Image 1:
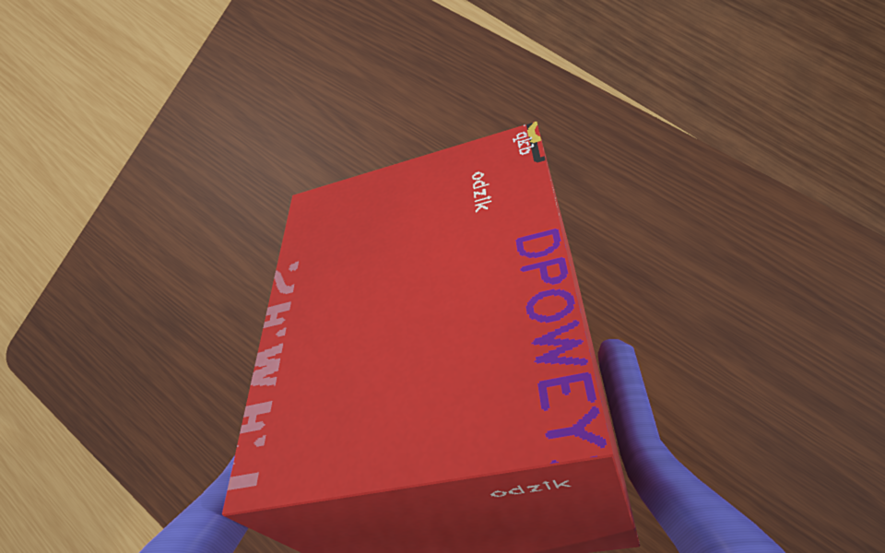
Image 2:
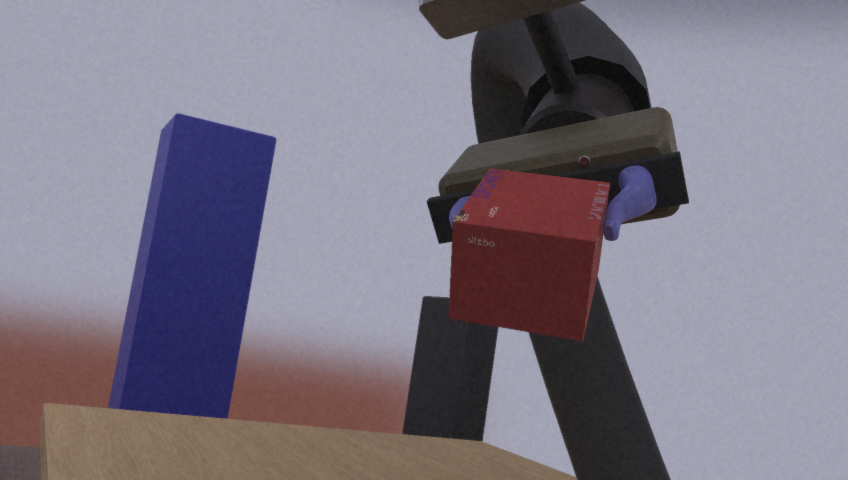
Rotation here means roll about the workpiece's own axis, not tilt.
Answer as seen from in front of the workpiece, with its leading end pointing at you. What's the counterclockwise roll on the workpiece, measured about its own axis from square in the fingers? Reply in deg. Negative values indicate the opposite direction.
-18
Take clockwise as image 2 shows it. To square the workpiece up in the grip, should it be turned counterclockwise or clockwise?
Counterclockwise
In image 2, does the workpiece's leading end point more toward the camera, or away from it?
Toward
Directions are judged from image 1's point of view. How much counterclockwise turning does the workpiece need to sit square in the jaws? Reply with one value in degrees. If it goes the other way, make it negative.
-18
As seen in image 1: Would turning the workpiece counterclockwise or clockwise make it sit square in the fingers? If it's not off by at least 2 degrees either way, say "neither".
Clockwise
